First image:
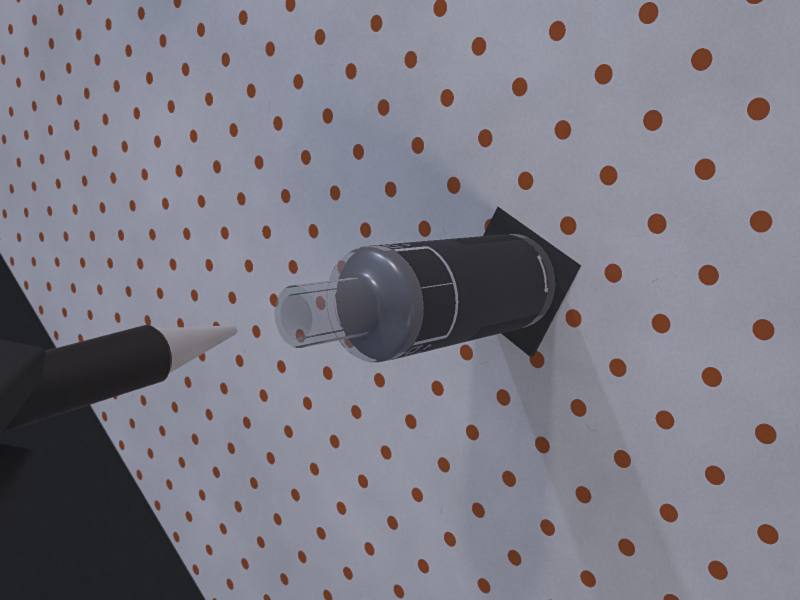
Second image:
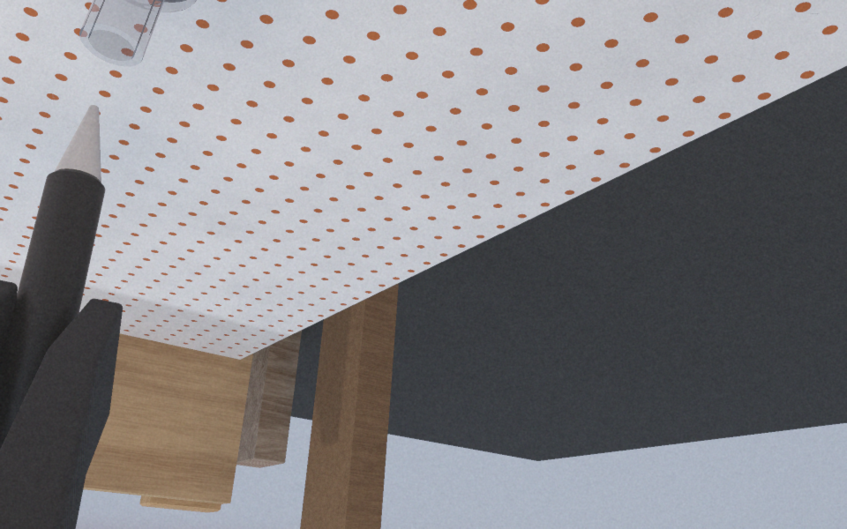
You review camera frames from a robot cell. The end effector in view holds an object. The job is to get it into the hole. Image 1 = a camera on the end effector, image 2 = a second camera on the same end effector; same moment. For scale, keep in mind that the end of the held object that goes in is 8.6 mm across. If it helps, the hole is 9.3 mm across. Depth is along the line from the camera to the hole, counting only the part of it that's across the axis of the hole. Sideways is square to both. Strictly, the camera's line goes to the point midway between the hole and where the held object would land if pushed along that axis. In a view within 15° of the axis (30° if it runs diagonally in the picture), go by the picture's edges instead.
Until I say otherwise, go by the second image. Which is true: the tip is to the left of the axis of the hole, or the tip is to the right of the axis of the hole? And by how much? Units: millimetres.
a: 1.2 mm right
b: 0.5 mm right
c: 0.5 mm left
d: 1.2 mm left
a
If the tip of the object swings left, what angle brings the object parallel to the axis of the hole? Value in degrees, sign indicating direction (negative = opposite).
-6
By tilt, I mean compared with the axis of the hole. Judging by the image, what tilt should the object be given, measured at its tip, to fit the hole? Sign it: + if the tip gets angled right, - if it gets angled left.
6°
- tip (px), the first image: [234, 329]
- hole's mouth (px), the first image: [296, 316]
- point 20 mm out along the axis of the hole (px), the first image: [216, 329]
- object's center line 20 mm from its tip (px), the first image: [141, 356]
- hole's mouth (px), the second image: [111, 45]
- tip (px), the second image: [94, 107]
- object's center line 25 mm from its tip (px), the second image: [68, 218]
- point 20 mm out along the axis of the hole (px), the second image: [80, 124]
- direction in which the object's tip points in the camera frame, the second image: [0.02, -0.92, 0.40]
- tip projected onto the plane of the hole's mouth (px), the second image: [117, 48]
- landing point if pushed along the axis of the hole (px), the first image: [293, 320]
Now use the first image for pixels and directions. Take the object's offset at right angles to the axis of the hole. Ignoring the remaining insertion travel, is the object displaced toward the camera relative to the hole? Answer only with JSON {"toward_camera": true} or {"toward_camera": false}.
{"toward_camera": false}
